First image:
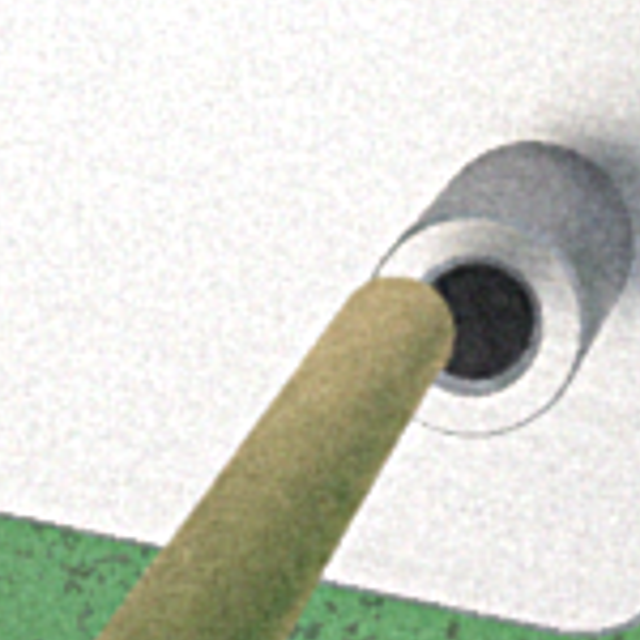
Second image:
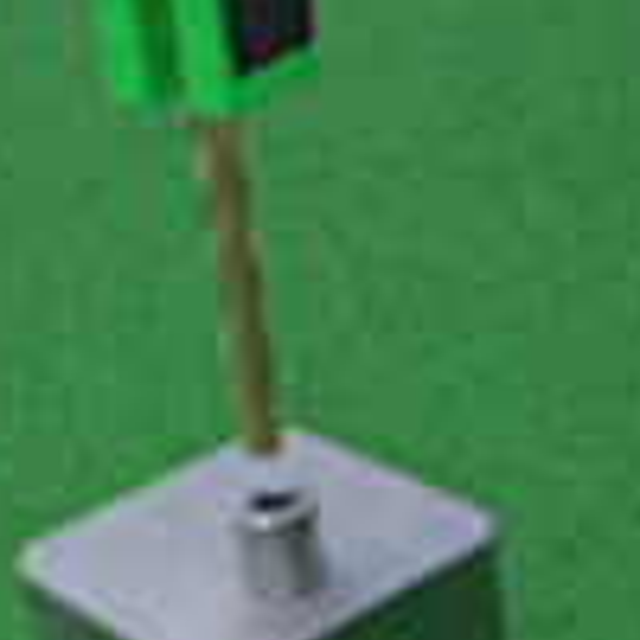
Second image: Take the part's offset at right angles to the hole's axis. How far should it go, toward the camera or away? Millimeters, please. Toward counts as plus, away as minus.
+3.2 mm
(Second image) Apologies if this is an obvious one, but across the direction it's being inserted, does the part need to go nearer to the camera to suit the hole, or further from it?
nearer
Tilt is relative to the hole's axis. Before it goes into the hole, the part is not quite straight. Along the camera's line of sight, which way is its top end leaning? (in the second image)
Toward the camera
